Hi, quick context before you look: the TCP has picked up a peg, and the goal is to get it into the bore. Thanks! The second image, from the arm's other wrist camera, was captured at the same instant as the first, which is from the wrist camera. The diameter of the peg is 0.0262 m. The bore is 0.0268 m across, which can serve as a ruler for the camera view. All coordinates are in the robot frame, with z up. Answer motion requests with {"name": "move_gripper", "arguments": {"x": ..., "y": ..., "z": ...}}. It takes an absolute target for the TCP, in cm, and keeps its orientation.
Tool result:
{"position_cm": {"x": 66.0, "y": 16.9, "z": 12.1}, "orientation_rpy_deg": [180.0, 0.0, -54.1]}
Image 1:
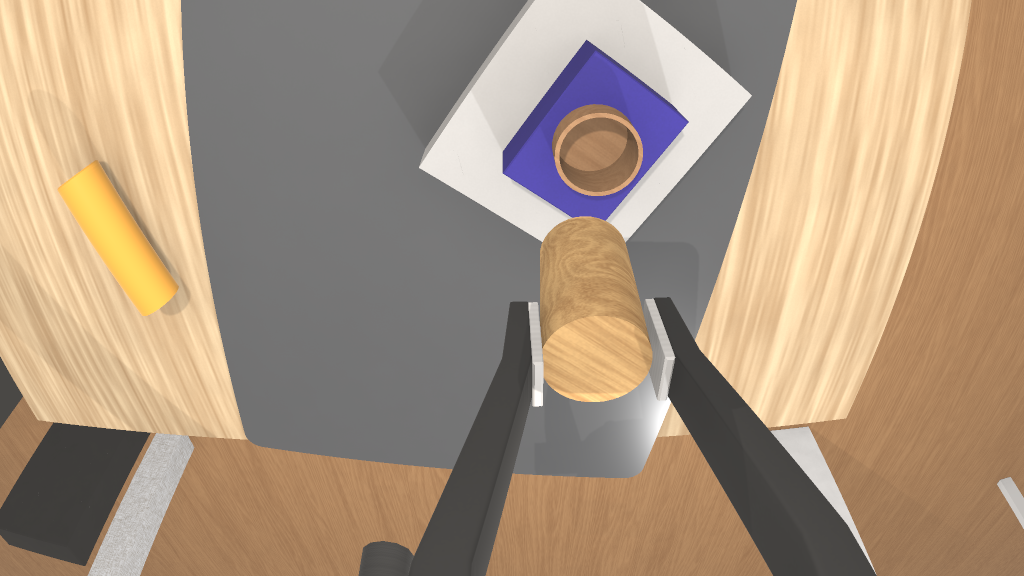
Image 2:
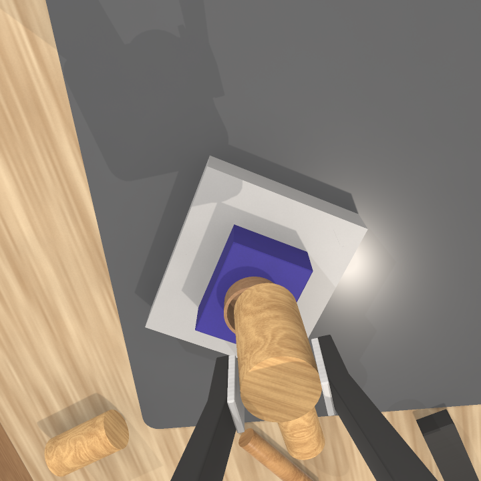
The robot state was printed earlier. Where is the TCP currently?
{"x": 66.0, "y": 16.9, "z": 12.1}
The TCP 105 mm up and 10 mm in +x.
{"name": "move_gripper", "arguments": {"x": 67.0, "y": 16.9, "z": 22.6}}
